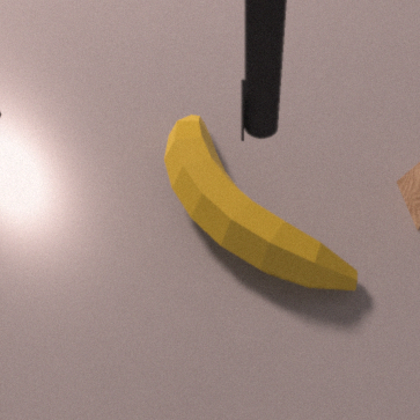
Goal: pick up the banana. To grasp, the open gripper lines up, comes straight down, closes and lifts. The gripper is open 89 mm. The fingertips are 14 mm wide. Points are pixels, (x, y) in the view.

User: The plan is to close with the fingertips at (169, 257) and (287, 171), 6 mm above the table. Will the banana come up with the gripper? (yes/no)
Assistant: yes
